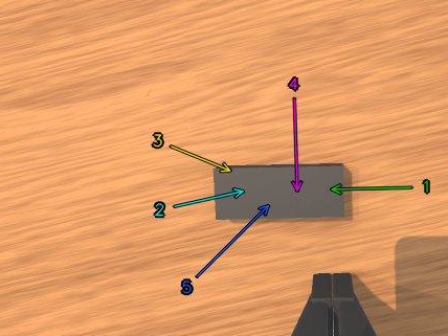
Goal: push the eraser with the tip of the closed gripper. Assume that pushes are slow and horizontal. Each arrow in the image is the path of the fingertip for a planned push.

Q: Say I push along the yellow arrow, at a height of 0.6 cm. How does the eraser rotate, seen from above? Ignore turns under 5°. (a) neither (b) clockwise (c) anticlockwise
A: a
